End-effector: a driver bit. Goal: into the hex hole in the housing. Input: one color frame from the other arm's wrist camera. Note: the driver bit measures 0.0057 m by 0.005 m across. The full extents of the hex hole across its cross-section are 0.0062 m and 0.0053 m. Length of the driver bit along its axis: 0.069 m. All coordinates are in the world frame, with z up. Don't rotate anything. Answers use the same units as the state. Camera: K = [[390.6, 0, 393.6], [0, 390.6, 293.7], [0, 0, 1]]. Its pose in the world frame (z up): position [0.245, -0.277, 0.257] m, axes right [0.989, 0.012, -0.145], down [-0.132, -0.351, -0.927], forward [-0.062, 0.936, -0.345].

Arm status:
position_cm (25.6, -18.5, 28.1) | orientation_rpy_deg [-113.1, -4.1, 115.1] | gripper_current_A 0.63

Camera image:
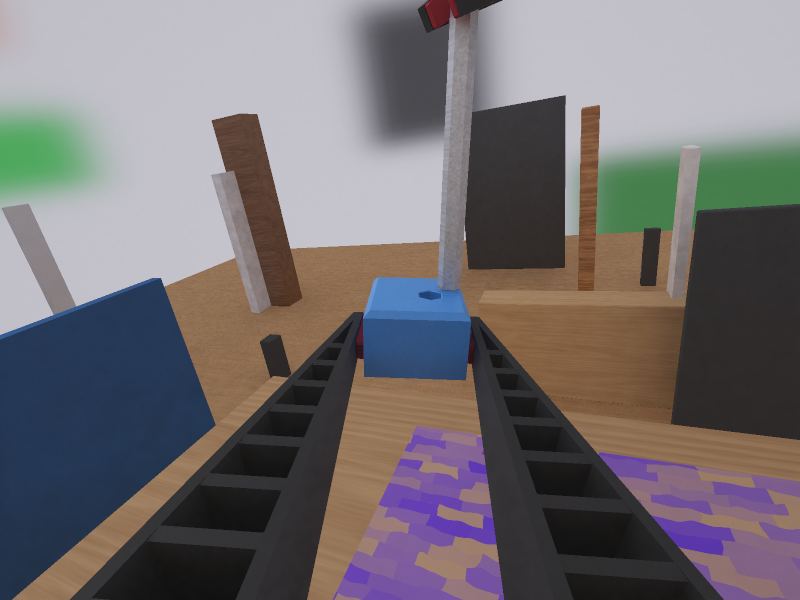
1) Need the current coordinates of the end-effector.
(25.6, -18.5, 28.1)

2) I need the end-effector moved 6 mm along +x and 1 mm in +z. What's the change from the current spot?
(0.6, 0.0, 0.1)
